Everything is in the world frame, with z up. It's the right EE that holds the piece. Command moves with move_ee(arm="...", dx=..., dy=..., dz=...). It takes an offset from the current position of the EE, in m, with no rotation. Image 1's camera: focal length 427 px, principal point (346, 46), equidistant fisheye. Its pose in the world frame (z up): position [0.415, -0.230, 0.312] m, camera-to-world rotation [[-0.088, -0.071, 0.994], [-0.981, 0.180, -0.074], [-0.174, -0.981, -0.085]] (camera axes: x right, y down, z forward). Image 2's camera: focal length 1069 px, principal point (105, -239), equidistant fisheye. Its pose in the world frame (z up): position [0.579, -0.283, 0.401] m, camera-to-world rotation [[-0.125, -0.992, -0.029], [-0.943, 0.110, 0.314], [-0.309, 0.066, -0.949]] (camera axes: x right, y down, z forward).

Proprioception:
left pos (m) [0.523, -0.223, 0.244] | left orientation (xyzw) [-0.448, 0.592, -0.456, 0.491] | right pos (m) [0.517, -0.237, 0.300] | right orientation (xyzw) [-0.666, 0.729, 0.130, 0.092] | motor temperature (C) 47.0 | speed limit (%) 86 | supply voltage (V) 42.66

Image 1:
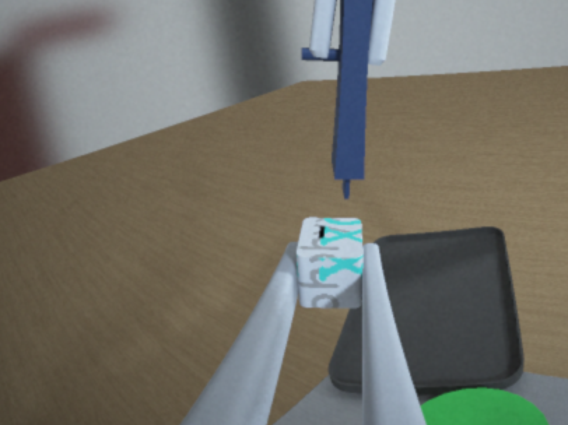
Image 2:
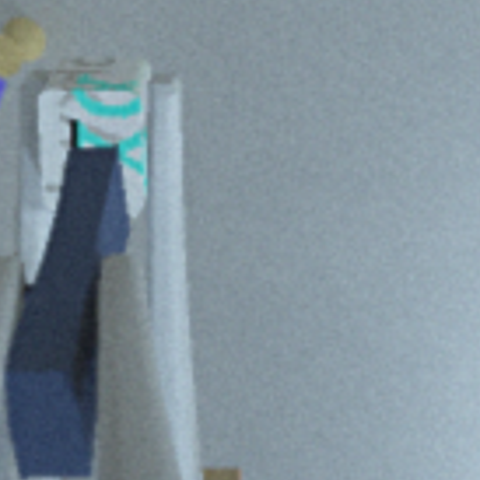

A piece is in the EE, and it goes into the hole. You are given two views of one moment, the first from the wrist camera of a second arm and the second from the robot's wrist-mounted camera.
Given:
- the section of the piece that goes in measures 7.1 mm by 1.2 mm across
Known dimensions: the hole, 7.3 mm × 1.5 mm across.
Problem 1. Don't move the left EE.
move_ee(arm="left", dx=0.000, dy=0.000, dz=0.000)
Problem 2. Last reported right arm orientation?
[-0.666, 0.729, 0.130, 0.092]
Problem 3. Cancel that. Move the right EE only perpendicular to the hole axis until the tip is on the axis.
move_ee(arm="right", dx=0.000, dy=0.006, dz=0.001)
